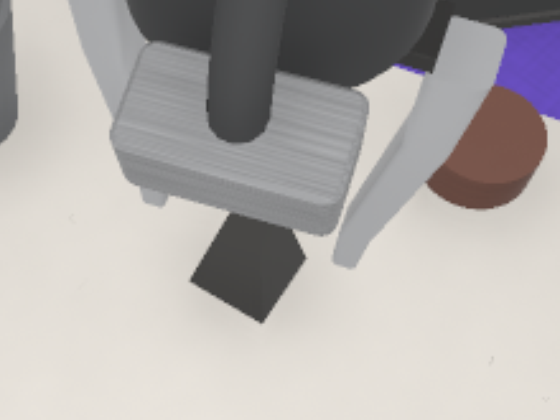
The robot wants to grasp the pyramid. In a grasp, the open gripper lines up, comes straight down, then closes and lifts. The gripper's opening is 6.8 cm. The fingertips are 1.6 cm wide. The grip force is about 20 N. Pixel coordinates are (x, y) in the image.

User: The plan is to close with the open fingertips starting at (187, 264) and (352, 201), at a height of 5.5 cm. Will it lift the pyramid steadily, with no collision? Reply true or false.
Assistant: false
